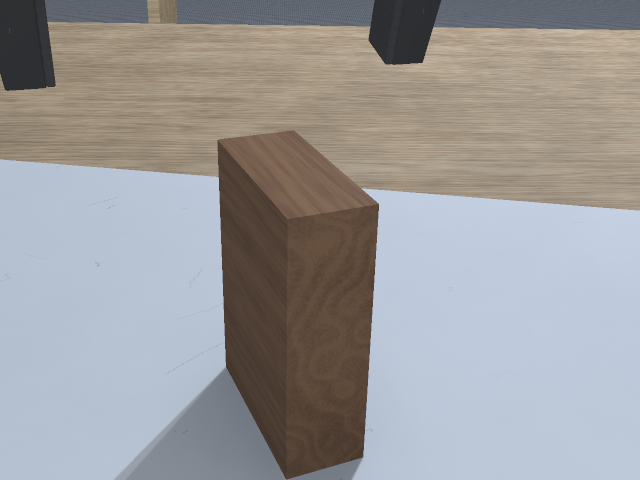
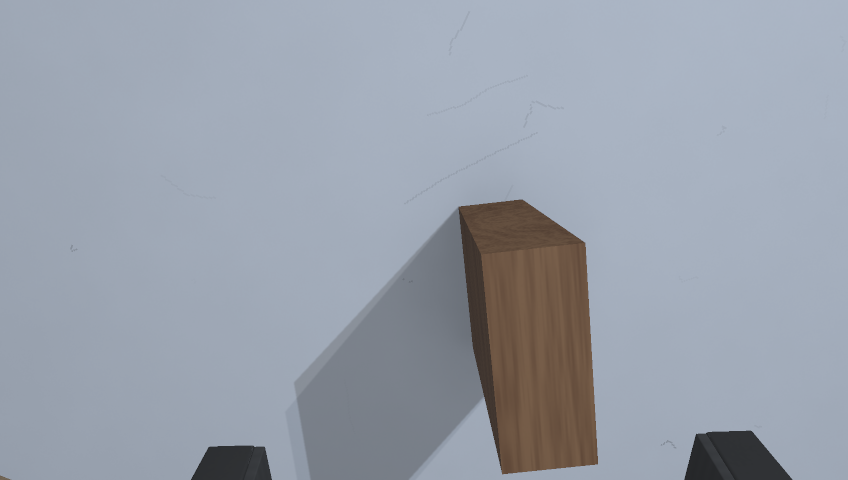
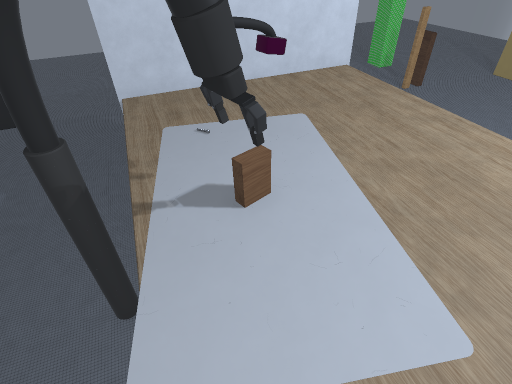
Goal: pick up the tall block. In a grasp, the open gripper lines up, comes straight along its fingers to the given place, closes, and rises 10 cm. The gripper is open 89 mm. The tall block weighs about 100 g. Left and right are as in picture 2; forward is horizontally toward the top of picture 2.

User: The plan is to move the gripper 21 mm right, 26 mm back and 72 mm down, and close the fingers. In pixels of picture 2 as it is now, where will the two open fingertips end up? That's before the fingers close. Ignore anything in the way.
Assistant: (389, 411) and (644, 403)

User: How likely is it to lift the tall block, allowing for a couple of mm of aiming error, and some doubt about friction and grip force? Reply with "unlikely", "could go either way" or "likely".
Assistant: likely

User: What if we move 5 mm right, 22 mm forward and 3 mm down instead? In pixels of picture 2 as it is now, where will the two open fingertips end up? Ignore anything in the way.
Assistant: (293, 365) and (716, 352)

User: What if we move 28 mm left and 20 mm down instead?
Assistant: (181, 421) and (539, 410)

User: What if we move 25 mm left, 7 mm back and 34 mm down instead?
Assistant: (216, 415) and (538, 406)
